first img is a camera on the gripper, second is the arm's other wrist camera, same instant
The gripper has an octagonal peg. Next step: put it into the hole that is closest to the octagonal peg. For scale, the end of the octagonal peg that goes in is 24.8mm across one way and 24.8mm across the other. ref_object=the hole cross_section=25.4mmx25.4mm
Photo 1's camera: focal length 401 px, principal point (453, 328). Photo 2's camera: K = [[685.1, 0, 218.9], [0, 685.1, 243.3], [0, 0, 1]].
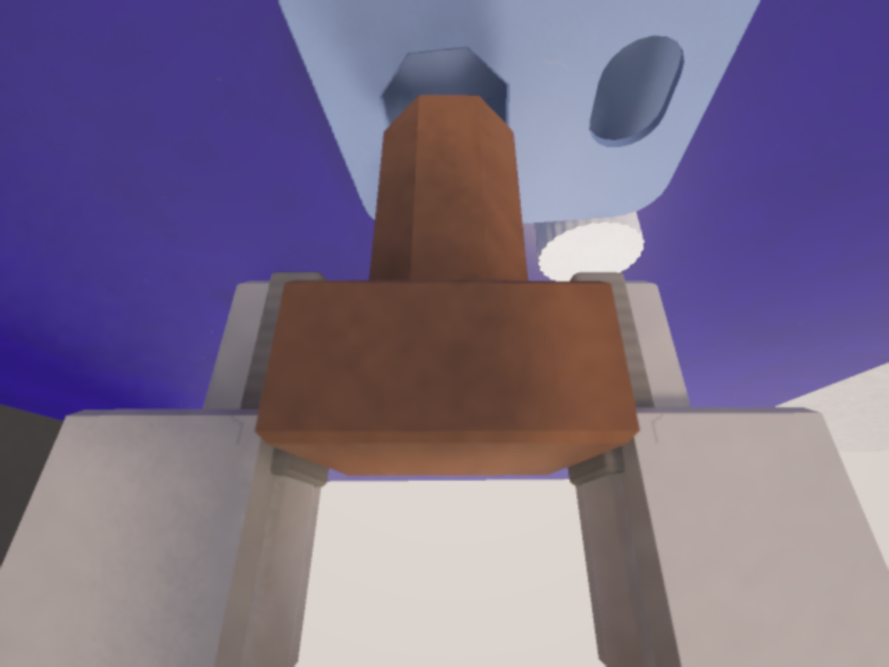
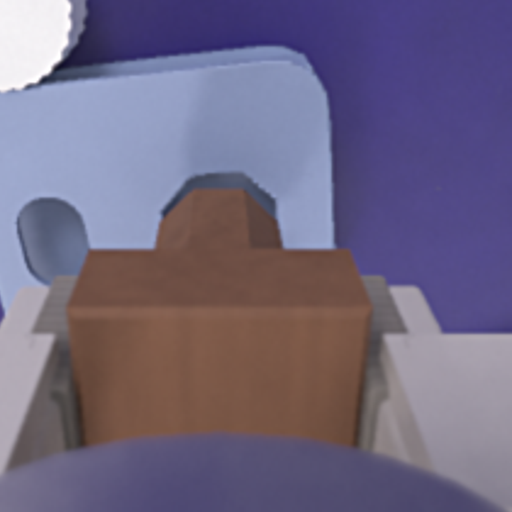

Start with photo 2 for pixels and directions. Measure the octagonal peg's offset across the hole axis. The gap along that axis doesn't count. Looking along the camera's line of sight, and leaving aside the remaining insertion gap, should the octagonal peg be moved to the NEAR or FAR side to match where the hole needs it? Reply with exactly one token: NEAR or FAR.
FAR
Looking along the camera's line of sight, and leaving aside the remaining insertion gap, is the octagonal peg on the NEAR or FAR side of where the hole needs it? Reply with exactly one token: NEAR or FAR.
NEAR
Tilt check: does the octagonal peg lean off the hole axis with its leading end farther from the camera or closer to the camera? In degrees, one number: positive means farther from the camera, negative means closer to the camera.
1.3
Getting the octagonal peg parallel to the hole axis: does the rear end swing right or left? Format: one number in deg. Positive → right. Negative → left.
-0.1
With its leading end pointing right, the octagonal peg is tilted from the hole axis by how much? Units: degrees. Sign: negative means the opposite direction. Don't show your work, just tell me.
-0.1
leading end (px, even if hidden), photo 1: (448, 151)
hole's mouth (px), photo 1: (445, 116)
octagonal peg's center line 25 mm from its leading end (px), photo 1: (448, 253)
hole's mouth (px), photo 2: (221, 227)
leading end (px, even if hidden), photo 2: (218, 243)
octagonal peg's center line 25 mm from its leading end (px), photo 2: (219, 301)
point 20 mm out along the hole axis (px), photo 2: (221, 270)
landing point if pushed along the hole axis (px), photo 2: (218, 224)
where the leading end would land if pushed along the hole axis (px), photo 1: (448, 120)
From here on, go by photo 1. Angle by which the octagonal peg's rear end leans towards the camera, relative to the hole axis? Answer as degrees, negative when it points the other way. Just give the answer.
-1.3
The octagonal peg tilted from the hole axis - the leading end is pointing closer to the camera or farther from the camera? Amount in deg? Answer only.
1.3° closer
